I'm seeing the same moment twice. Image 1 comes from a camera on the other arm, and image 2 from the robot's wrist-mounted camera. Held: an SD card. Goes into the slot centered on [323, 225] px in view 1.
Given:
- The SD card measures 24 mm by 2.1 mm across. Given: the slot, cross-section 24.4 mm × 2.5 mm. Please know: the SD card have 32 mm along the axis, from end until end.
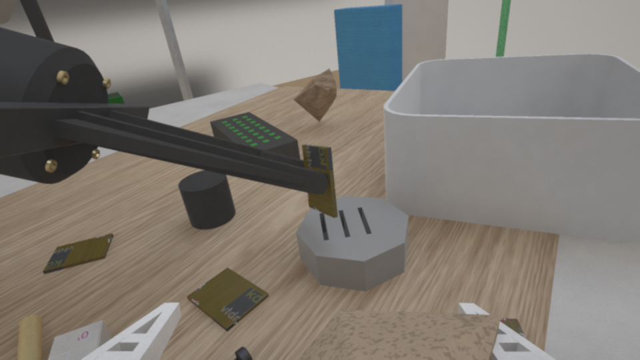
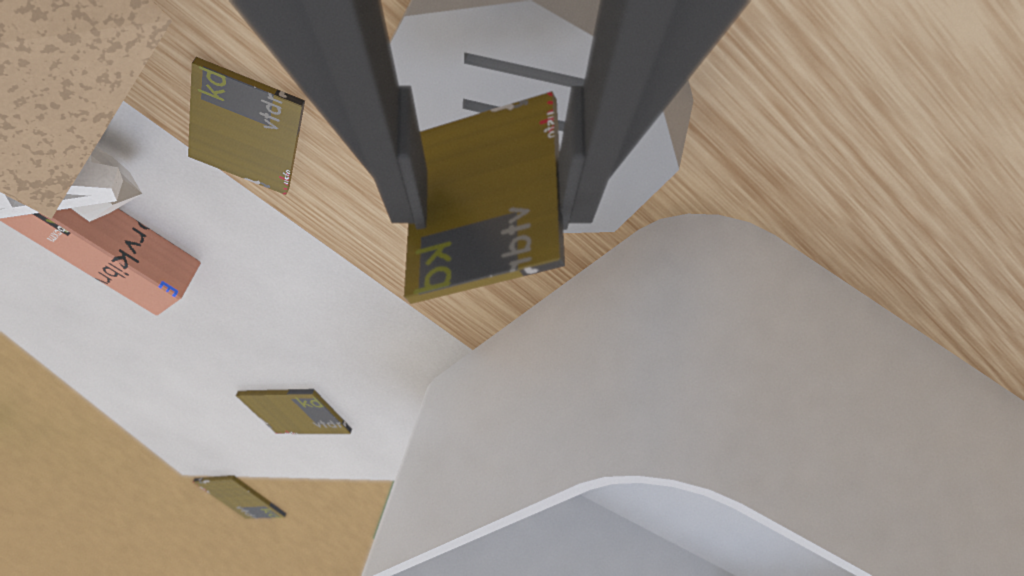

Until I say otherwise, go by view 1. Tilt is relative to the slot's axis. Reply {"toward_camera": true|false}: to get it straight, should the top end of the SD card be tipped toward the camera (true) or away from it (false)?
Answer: {"toward_camera": true}
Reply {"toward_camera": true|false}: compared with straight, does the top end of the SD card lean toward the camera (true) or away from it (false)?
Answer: {"toward_camera": false}
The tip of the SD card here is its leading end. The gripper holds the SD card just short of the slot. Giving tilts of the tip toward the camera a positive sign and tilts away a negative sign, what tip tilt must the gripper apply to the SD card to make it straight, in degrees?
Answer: -15°
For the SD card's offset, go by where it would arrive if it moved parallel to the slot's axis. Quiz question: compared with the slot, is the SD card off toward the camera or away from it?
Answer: Toward it
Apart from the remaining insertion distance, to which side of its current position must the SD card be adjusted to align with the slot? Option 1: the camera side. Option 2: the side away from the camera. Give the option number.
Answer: 2
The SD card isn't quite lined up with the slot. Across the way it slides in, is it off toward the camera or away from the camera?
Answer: toward
